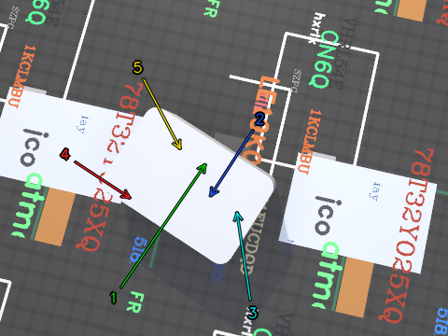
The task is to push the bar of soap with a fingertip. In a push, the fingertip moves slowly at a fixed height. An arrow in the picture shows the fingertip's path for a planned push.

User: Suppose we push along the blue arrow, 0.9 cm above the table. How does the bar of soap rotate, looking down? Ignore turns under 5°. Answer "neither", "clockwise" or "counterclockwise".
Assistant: clockwise
